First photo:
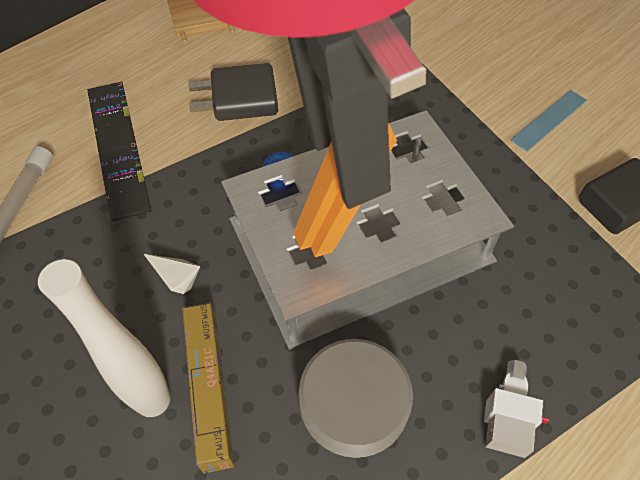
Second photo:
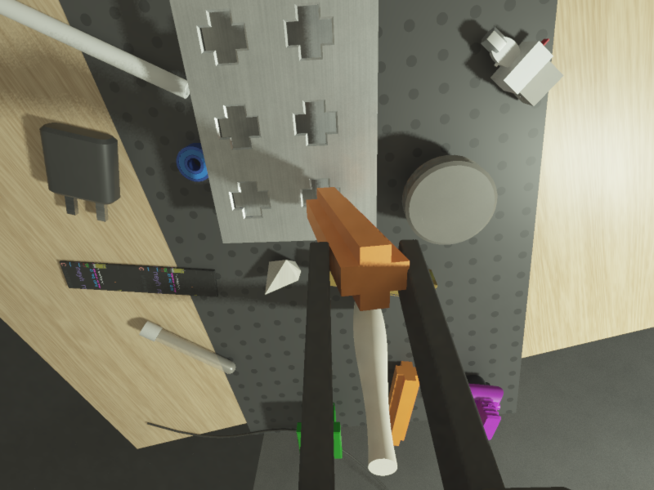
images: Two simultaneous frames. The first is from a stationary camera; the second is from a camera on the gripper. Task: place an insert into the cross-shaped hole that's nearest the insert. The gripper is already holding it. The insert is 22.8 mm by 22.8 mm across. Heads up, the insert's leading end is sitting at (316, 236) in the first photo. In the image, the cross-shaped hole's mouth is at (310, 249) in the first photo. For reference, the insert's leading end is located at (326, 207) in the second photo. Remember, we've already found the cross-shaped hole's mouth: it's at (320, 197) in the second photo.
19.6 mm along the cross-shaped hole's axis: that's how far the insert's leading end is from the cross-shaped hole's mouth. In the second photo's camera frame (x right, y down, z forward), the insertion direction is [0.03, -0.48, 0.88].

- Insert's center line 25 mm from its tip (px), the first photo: (326, 215)
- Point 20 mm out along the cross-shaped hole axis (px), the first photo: (310, 230)
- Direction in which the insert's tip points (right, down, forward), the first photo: [-0.21, 0.41, 0.89]
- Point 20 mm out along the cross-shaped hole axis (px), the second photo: (318, 210)
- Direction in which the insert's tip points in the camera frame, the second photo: [-0.17, -0.34, 0.93]
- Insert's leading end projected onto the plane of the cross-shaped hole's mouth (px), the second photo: (327, 194)
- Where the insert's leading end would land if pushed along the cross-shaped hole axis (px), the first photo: (316, 254)
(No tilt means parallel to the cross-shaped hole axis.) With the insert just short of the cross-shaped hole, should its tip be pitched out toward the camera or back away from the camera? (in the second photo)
Out toward the camera
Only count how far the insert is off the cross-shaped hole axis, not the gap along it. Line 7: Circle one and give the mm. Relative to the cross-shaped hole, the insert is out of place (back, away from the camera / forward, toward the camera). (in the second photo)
Forward, toward the camera, 2 mm
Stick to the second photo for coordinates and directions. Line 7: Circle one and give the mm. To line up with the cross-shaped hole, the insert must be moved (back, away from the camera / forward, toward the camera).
Back, away from the camera, 2 mm
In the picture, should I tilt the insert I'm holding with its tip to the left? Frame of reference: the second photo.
No
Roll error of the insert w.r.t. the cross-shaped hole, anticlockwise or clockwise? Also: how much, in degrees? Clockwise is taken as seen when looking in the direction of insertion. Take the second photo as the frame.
Clockwise, 2 degrees
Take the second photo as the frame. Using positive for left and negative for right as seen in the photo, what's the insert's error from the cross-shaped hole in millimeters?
-4 mm
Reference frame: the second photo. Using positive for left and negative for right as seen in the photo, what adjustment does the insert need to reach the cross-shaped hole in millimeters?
+4 mm
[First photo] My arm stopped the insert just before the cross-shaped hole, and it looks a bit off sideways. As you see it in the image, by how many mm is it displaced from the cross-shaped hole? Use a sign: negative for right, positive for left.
-3 mm
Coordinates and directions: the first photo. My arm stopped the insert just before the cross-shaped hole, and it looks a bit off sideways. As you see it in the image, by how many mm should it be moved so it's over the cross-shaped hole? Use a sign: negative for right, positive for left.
+3 mm
